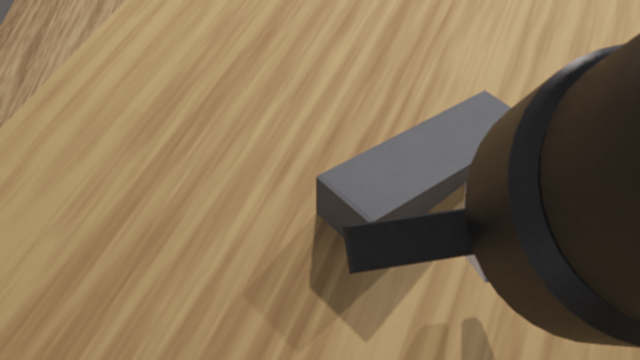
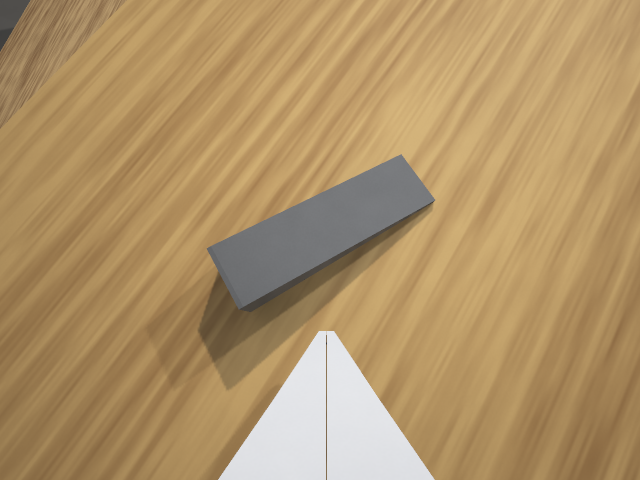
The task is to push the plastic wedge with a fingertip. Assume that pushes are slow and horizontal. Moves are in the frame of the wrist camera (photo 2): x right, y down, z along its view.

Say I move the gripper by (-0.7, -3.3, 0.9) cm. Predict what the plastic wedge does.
It slides along with almost no turn.
